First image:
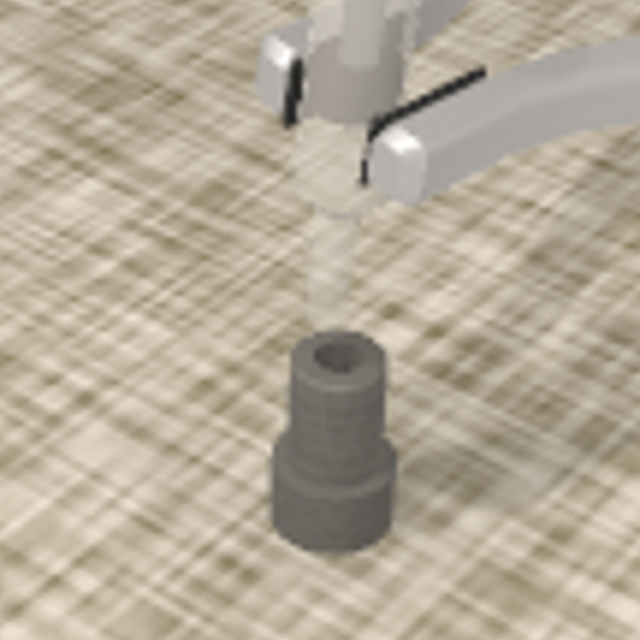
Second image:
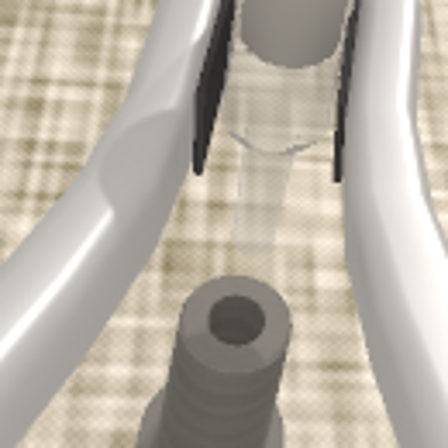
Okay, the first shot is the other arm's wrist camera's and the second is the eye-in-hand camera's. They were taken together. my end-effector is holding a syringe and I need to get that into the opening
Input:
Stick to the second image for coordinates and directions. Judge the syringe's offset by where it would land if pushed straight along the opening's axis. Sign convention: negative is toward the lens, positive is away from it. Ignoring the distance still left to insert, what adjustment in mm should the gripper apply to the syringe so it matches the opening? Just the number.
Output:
-3.0
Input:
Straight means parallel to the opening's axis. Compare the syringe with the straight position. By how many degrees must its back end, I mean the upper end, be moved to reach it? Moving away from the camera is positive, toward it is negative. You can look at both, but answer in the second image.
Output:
+5°
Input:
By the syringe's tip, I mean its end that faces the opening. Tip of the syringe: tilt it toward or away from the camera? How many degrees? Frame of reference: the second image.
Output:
Toward, 5°
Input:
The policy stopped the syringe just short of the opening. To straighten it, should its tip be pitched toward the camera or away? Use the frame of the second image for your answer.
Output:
Its tip should be pitched toward the camera.
